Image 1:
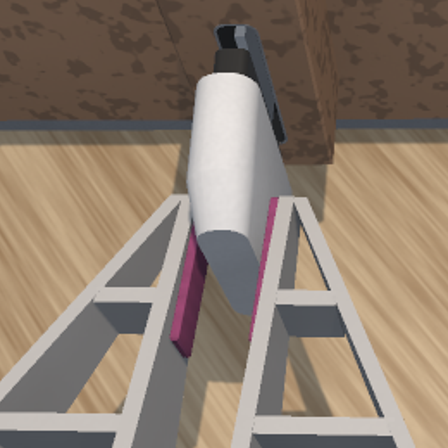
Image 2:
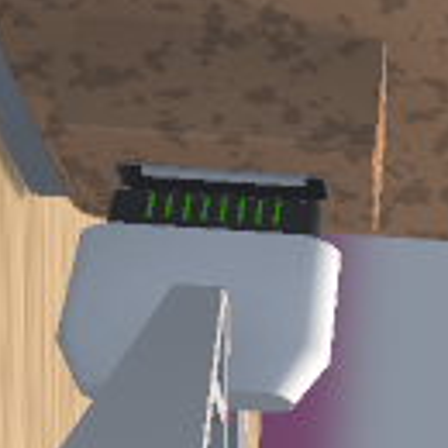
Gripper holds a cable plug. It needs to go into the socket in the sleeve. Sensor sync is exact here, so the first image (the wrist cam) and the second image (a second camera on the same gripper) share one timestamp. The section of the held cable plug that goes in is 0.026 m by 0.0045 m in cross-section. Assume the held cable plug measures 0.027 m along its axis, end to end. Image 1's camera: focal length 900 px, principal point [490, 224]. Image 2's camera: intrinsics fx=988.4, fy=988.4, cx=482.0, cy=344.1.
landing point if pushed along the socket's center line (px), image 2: [223, 183]
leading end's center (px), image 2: [219, 203]
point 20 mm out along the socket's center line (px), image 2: [199, 316]
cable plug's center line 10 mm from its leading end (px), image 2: [208, 271]
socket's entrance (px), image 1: [253, 89]
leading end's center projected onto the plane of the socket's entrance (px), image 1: [253, 89]
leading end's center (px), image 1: [251, 107]
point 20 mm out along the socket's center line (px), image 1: [238, 208]
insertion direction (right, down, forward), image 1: [-0.03, -0.86, 0.50]
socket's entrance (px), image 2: [222, 183]
